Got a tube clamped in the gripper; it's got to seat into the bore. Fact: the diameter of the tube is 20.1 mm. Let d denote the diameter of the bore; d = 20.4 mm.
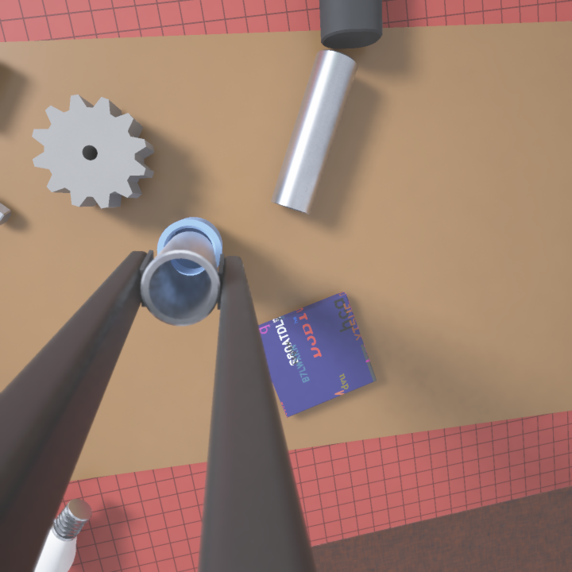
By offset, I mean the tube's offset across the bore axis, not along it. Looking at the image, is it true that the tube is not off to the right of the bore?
No
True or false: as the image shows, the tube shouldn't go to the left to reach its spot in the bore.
False
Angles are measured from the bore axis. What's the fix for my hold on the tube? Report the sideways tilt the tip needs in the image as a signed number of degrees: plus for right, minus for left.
2.5°
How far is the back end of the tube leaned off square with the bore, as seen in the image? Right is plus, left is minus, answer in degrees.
2.5°
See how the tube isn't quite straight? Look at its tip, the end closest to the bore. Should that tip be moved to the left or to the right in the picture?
Right
